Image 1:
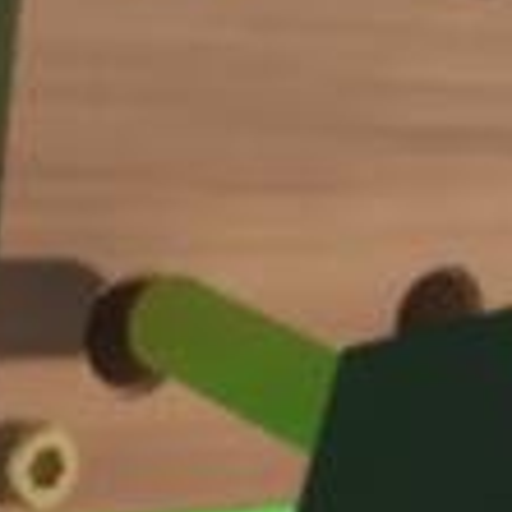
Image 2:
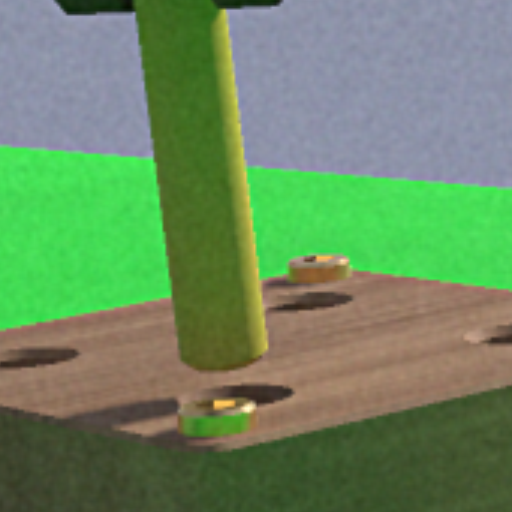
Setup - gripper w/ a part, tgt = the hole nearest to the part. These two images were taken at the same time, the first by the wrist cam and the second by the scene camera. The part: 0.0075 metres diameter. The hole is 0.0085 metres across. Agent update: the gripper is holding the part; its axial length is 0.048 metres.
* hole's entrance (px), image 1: (135, 335)
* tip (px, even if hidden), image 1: (166, 319)
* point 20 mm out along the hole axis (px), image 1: (311, 392)
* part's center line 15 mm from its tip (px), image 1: (276, 377)
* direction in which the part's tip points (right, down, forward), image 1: [-0.60, -0.27, 0.75]
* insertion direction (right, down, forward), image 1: [-0.70, -0.20, 0.69]
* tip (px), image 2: (224, 360)
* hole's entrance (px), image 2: (234, 396)
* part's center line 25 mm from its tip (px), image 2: (188, 73)
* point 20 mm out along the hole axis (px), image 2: (217, 159)
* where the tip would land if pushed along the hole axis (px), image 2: (227, 393)
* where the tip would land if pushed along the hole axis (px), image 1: (143, 311)

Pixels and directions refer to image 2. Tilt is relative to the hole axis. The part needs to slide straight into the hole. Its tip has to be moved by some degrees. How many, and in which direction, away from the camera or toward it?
8 degrees, toward the camera.

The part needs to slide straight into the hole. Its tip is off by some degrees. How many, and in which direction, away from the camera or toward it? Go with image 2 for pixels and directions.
8 degrees, away from the camera.

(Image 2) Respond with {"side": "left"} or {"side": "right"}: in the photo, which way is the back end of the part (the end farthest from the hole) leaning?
{"side": "left"}

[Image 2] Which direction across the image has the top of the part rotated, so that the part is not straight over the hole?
Left

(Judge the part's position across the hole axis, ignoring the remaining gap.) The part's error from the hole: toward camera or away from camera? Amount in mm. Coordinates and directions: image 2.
Away from camera, 1.8 mm.

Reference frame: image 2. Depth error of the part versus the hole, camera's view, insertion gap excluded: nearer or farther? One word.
farther
